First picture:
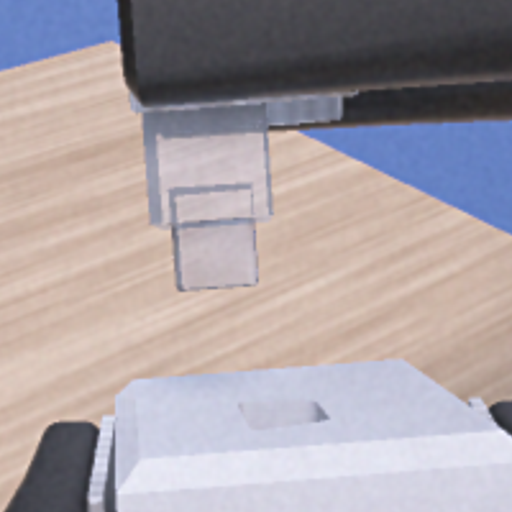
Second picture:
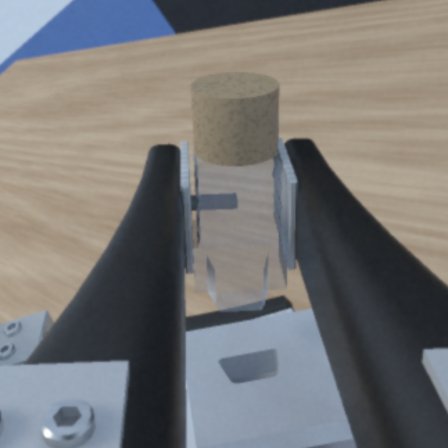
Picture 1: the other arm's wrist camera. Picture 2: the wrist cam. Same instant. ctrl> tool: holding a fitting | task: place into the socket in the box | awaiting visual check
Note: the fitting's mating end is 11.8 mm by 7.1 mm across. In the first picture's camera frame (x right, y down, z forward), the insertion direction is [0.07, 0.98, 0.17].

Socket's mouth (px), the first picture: [283, 412]
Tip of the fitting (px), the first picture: [218, 287]
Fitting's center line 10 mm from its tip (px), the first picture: [210, 173]
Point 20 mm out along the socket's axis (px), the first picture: [270, 189]
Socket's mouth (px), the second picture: [251, 366]
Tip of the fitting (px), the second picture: [239, 299]
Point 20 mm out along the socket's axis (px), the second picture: [239, 279]
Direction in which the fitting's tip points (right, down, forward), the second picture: [0.05, 0.93, 0.35]
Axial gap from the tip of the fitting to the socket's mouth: 11.8 mm
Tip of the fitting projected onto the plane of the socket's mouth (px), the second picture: [245, 348]
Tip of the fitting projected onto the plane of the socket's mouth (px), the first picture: [227, 417]

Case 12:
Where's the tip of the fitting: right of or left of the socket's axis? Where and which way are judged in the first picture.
Left

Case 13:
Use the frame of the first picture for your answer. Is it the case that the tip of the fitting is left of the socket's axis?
Yes

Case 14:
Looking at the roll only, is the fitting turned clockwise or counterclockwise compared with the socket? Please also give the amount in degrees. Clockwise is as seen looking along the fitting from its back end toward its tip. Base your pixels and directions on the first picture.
Clockwise, 6°

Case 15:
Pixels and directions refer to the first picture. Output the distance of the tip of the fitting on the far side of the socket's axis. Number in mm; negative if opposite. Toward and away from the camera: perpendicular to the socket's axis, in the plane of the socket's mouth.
-0.6

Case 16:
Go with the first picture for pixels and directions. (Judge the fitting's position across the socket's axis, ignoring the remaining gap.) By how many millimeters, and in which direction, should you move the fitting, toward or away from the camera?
0.6 mm away from the camera

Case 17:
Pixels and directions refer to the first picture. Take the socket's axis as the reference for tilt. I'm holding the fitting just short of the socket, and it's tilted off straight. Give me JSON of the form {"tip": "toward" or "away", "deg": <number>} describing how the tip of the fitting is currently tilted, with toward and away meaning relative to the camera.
{"tip": "toward", "deg": 5}

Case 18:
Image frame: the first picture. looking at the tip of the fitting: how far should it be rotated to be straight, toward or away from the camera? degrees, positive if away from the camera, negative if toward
+5°

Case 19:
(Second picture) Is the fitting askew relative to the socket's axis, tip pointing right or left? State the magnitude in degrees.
Left, 5°

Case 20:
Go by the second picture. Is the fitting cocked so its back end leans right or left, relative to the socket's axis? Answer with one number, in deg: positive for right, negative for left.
5
